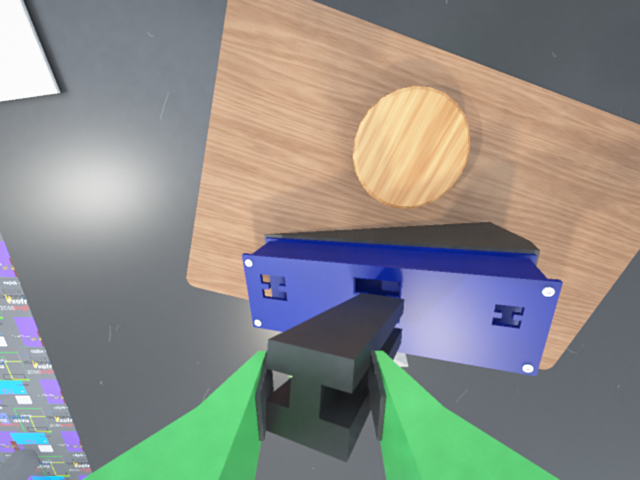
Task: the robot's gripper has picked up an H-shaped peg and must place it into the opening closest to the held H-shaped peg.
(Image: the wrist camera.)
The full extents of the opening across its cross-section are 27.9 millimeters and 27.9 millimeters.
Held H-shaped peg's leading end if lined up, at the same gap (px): [373, 311]
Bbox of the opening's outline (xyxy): [354, 278, 399, 321]
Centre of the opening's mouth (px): [376, 300]
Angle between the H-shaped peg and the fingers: 31.2°
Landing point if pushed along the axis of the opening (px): [383, 305]

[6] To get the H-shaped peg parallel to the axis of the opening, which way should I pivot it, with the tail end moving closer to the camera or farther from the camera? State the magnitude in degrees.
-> Farther, 20.7°

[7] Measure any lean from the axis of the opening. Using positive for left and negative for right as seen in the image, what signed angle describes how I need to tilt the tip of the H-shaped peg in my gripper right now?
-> 9.2°

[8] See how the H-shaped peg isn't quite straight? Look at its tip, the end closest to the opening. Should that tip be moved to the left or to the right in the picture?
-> Left
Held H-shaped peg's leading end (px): [380, 317]
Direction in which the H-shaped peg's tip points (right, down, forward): [0.40, 0.03, 0.92]

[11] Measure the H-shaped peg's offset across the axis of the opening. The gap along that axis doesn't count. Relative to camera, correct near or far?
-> Near

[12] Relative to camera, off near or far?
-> Far
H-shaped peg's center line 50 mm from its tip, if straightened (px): [367, 384]
